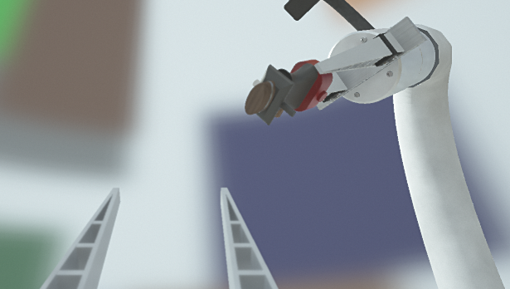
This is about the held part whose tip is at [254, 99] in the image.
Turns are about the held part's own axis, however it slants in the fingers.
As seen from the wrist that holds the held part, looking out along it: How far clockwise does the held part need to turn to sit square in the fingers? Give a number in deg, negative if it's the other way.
-20
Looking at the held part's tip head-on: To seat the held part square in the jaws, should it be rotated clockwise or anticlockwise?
Clockwise
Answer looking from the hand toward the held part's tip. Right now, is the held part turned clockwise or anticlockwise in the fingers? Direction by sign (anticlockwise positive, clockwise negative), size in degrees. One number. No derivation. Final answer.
-20
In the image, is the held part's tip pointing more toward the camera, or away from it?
Toward
